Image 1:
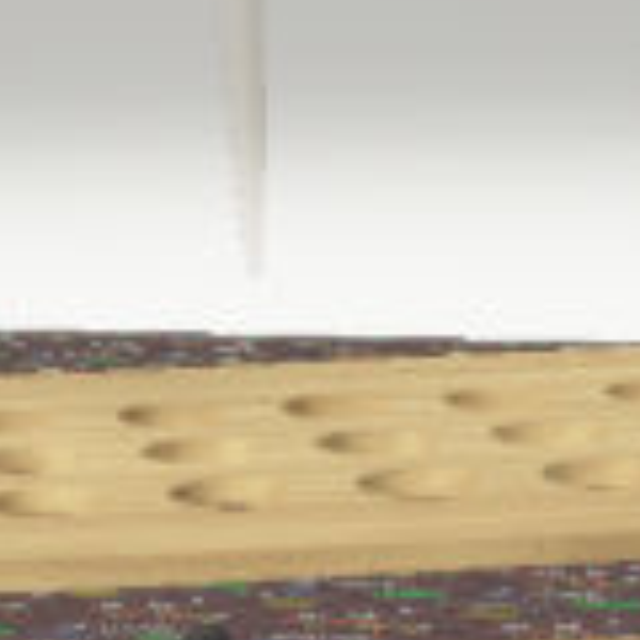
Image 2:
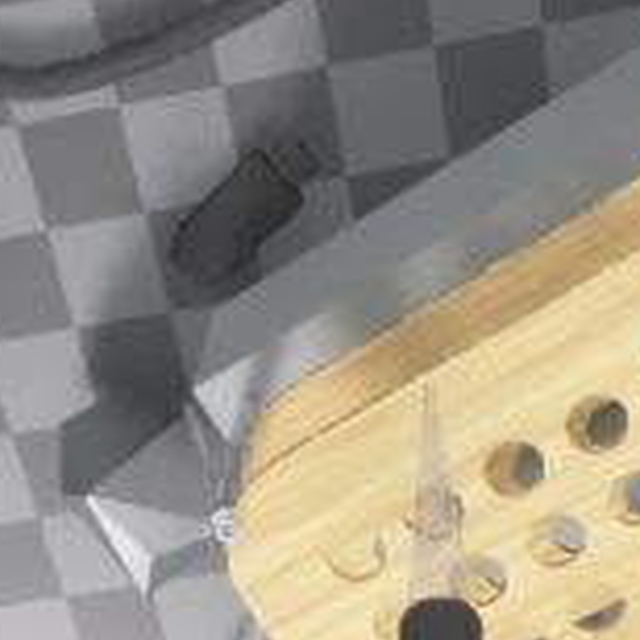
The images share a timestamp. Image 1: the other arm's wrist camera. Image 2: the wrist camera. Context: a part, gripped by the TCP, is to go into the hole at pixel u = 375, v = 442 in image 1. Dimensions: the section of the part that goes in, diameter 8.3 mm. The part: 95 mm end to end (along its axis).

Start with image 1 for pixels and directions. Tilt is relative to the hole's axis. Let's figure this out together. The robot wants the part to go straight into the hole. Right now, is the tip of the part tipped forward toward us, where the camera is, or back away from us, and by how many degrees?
Back away from us, 10 degrees.
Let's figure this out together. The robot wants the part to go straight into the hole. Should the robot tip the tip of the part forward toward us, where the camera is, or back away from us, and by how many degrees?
Forward toward us, 10 degrees.
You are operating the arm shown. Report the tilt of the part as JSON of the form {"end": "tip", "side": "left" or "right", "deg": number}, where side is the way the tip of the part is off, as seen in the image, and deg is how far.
{"end": "tip", "side": "right", "deg": 3}
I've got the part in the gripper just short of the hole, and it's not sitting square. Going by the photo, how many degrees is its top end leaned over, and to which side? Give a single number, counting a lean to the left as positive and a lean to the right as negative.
3°
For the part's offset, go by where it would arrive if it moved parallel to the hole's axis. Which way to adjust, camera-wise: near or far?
Near.
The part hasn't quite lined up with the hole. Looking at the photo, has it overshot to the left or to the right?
It has overshot to the left.
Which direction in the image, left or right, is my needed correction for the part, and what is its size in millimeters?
Right, 10 mm
